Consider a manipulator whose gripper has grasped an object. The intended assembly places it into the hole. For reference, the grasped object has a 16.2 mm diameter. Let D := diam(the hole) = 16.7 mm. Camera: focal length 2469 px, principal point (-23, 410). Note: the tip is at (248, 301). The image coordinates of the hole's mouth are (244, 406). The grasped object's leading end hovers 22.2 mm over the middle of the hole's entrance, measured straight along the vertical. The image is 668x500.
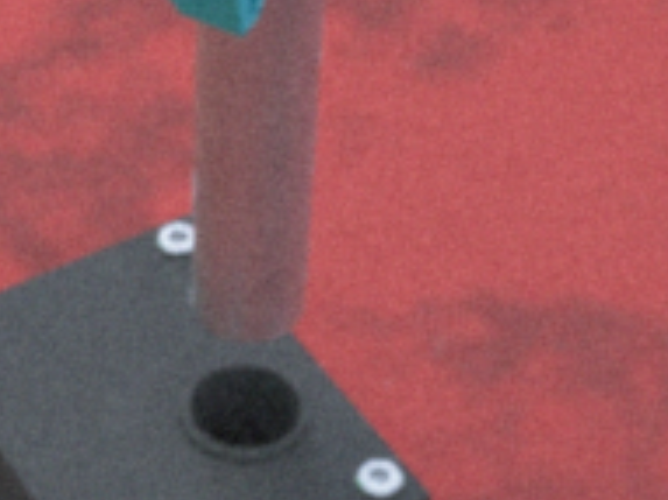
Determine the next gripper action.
It's lined up and straight, so slide it straight in.

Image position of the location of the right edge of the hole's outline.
(301, 408)

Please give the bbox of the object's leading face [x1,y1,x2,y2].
[191, 262, 305, 342]

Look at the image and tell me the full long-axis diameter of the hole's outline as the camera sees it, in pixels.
112

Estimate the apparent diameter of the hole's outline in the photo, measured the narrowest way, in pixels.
83

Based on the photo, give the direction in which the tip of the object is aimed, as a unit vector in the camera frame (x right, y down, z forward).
[0.05, 0.67, 0.74]

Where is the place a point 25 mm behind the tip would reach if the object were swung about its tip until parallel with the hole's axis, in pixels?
(253, 172)

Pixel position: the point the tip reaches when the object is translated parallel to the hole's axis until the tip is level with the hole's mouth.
(244, 405)
